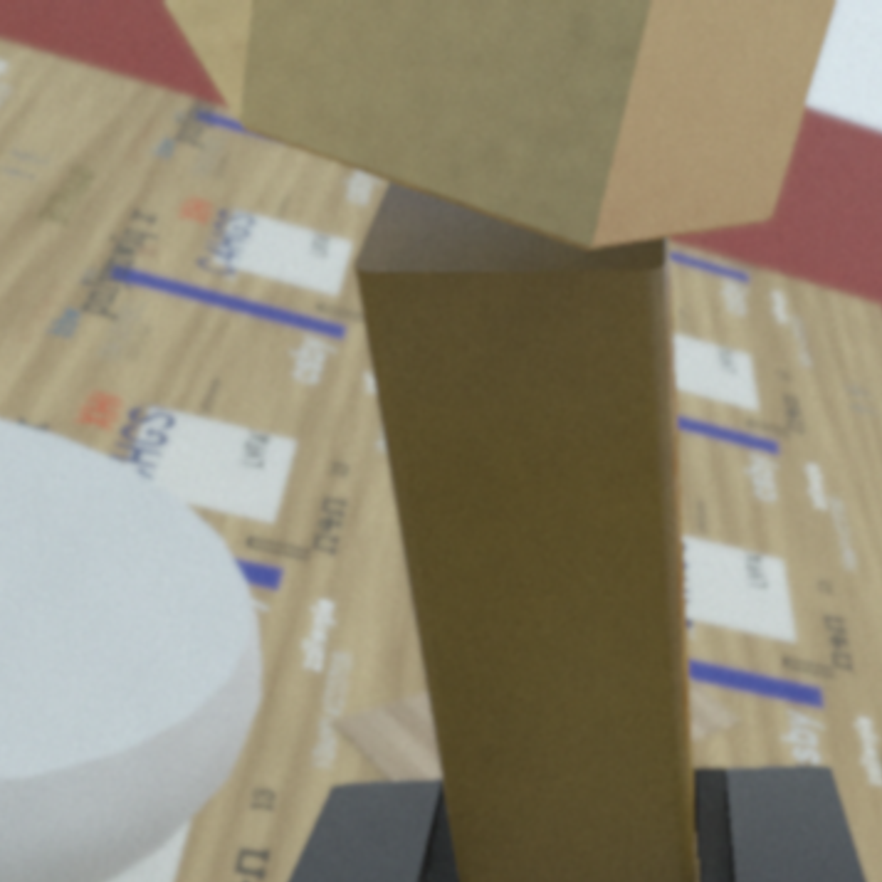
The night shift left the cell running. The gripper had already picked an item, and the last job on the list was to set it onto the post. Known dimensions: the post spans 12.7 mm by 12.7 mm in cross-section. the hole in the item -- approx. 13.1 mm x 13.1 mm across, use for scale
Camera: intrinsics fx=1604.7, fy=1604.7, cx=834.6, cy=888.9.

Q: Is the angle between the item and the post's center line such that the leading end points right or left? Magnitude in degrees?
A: 18° left
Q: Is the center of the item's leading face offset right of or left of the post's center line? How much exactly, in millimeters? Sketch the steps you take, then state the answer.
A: Leading end at [476, 118], post at [520, 218]
Gap along the axis ≈ 4.0 mm
Pushed straight on, it lands at [487, 216]
Its miss has a component of 32.8 px left
Scale that way ≈ 23.2 px/mm
Offset = 32.8 / 23.2 = 1.4 mm
Final answer: 1.4 mm left
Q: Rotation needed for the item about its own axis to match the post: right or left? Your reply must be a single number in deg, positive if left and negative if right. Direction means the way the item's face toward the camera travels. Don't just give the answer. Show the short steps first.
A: Across its leading end, its midline runs from [181, 12] to [751, 217]
Matched to the post, that would run from [173, 17] to [752, 209]
So it's rolled about 5° left
Final answer: -5
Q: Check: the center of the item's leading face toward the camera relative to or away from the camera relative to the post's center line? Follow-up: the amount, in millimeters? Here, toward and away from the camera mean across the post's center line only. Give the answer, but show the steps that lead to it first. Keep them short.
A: Leading end at [476, 118], post at [520, 218]
Gap along the axis ≈ 4.0 mm
Pushed straight on, it lands at [487, 216]
Its miss has a component of 3.5 px away from the camera
Scale that way ≈ 7.7 px/mm
Offset = 3.5 / 7.7 = 0.5 mm
Final answer: 0.5 mm away
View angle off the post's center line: 72°
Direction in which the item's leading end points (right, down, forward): [-0.33, 0.74, 0.59]
